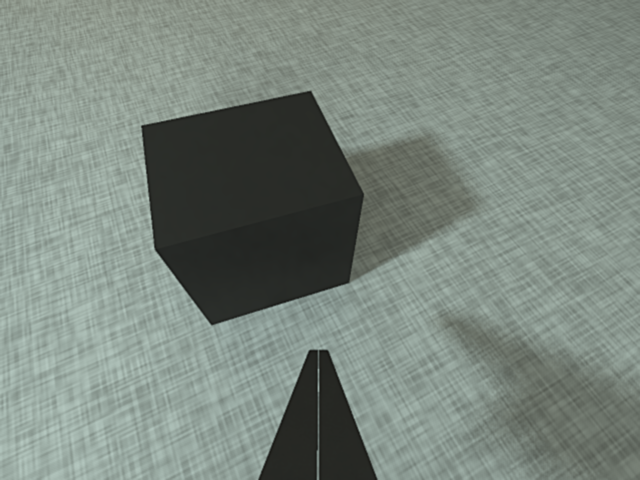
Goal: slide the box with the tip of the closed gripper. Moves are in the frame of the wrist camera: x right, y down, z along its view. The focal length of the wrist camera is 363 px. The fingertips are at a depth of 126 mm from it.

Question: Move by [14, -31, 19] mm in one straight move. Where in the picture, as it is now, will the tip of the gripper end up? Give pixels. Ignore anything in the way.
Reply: [354, 262]

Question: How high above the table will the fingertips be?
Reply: 61 mm

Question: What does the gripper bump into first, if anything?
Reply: Nothing
